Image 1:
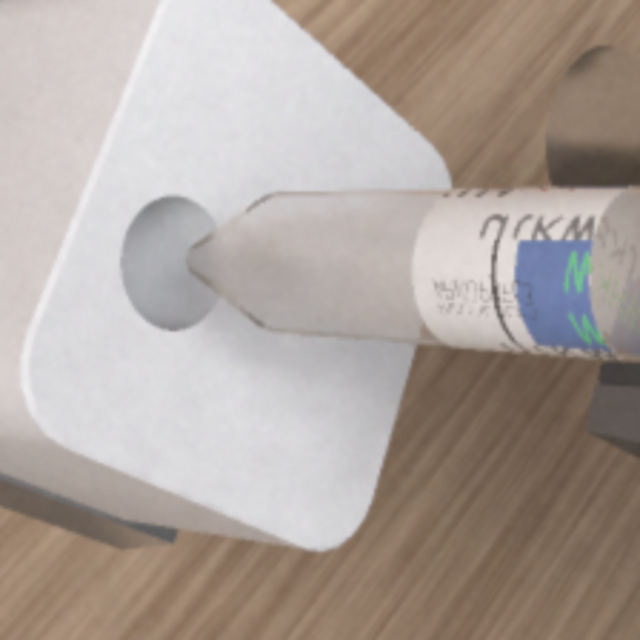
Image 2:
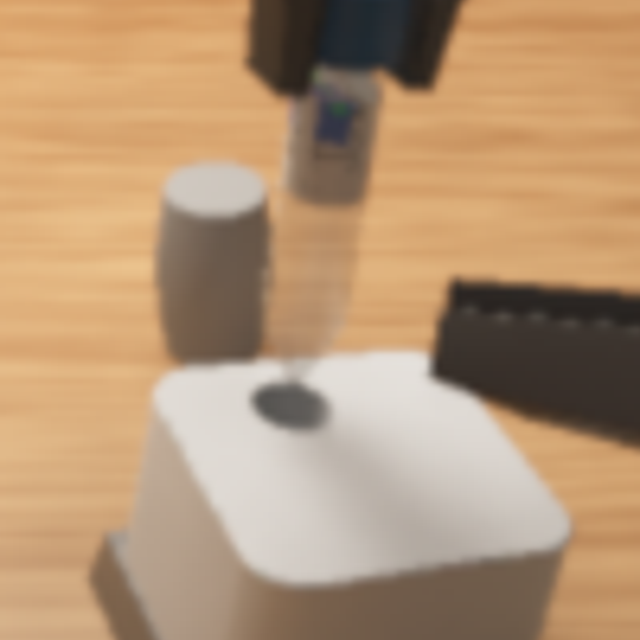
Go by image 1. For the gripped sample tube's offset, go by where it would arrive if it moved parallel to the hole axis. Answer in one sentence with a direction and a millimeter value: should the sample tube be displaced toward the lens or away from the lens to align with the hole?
It should be displaced 1.2 mm away from the lens.

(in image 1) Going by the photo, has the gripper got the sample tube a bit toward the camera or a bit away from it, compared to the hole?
A bit toward the camera, 1.2 mm.

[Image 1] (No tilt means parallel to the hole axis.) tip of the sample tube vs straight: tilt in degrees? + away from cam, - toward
+3°
